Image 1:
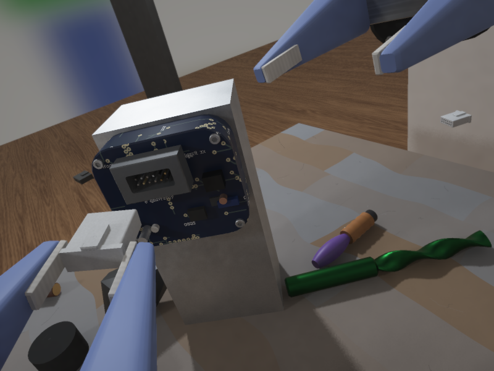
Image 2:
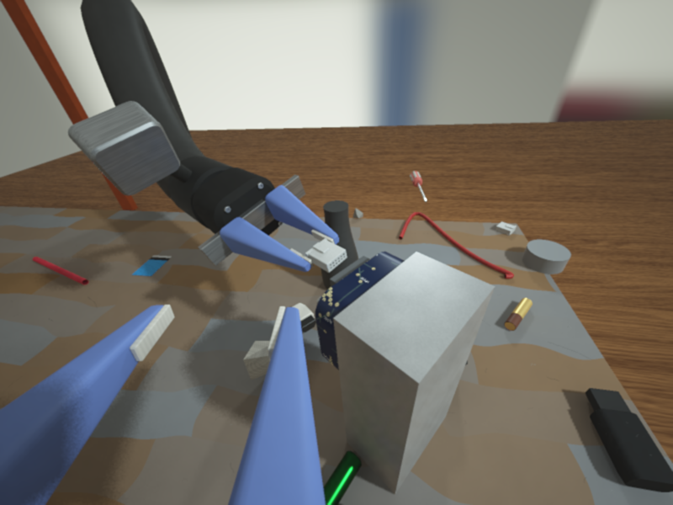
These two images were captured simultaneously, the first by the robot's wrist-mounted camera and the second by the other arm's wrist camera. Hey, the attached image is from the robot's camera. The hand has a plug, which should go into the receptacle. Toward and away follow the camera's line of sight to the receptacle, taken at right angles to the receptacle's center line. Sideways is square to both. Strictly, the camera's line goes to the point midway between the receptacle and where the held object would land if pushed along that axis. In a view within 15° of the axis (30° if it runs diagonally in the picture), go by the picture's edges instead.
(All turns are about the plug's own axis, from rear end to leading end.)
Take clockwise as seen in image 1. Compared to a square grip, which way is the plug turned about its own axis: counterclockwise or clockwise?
counterclockwise

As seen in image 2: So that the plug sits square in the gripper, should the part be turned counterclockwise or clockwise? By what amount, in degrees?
7 deg counterclockwise

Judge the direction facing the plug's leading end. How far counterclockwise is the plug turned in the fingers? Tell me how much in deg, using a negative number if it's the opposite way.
-7

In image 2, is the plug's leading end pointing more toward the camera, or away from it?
toward

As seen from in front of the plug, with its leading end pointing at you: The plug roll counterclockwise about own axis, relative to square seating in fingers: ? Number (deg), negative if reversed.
-7
